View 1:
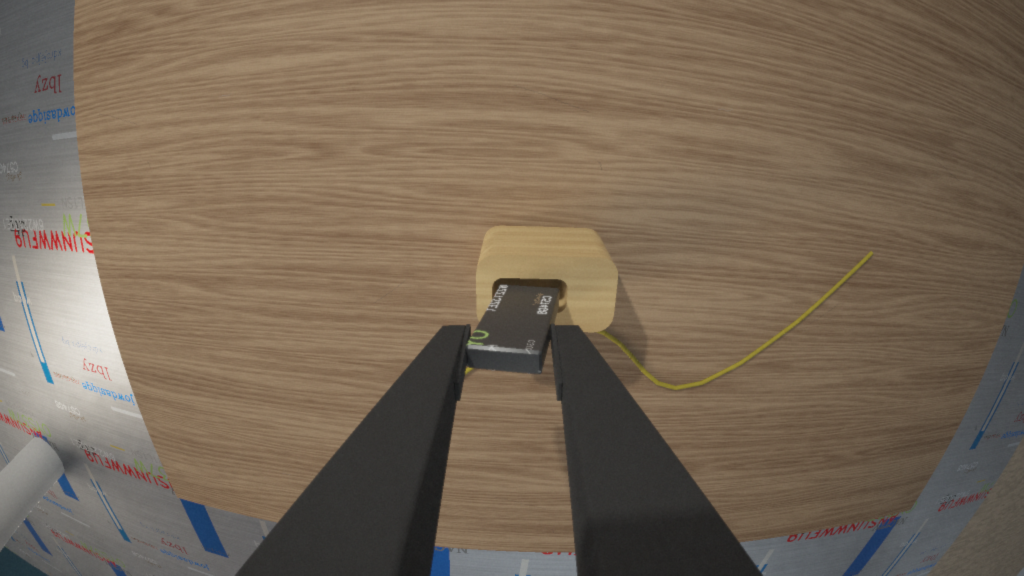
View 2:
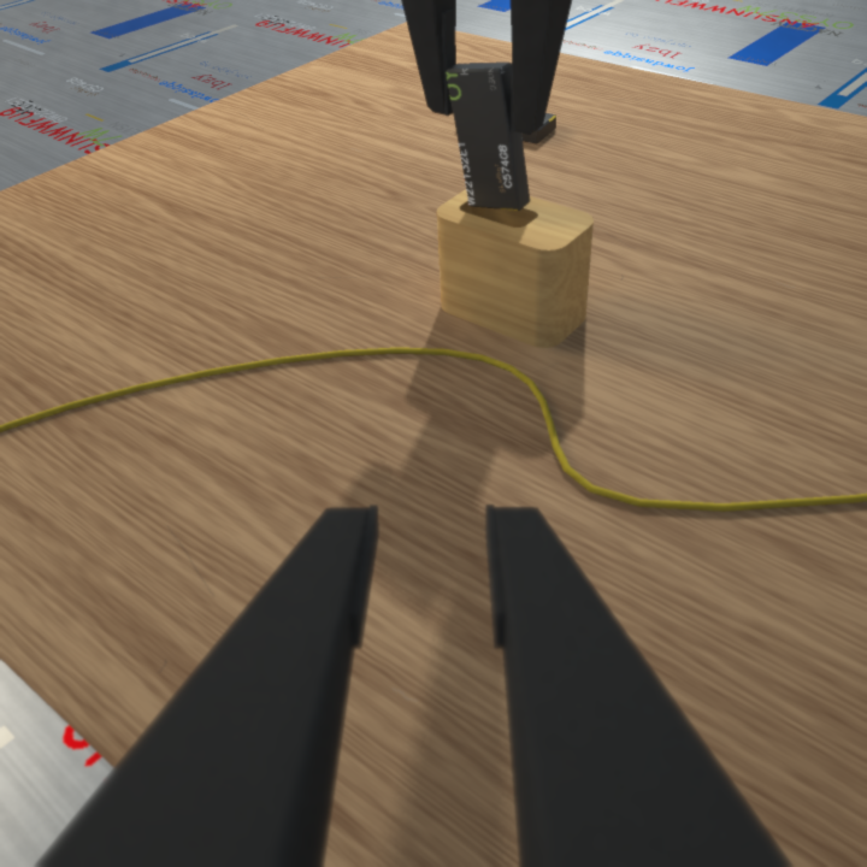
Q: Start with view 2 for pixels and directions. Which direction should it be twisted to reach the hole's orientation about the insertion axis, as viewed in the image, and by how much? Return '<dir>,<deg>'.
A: clockwise,2
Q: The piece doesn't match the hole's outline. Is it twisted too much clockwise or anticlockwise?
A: anticlockwise
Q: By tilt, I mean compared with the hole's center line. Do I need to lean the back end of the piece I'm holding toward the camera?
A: Yes.
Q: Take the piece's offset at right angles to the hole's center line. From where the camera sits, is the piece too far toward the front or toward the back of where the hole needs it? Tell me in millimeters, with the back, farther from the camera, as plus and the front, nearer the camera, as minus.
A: +0.8 mm
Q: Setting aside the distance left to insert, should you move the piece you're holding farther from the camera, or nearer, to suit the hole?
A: Nearer
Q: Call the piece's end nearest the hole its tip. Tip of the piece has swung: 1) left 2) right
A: 2
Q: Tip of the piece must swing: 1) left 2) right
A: 1
